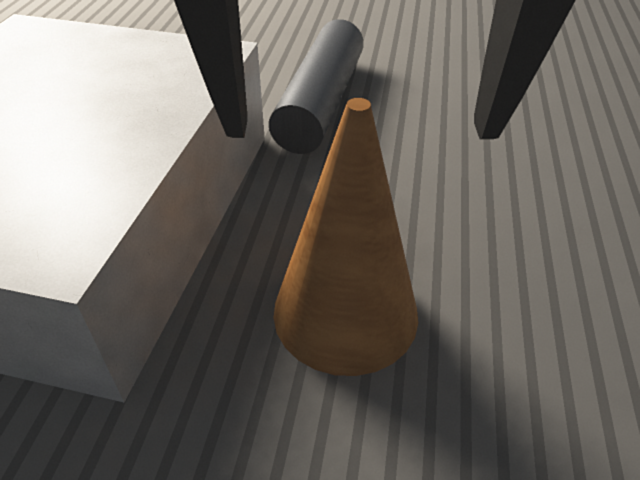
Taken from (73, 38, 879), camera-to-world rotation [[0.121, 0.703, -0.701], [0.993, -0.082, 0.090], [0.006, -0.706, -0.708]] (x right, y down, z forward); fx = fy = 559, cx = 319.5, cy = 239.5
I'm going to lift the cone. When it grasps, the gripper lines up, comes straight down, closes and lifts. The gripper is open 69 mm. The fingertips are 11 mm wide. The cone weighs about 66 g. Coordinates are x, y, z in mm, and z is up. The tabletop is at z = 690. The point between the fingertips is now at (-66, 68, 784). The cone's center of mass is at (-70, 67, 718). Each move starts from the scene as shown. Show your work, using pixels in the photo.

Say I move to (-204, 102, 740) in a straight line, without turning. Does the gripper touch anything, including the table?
Path of the gripper's tip: (361, 130) to (374, 49)
Height above the table: 94 mm to 50 mm
Nothing is in the way.
Answer: No.

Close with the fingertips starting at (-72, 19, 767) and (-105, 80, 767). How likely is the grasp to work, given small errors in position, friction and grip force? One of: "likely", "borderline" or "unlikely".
Open fingertips: (205, 174) and (371, 107)
Their height above the table: 77 mm
Way in: clear.
Between the pads: nothing. They close 10 mm to the side of it.
Answer: unlikely

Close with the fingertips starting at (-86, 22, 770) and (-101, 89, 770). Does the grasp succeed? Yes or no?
Open fingertips: (212, 140) and (400, 104)
Their height above the table: 80 mm
Way in: clear.
Between the pads: nothing. They close 11 mm to the side of it.
Answer: No
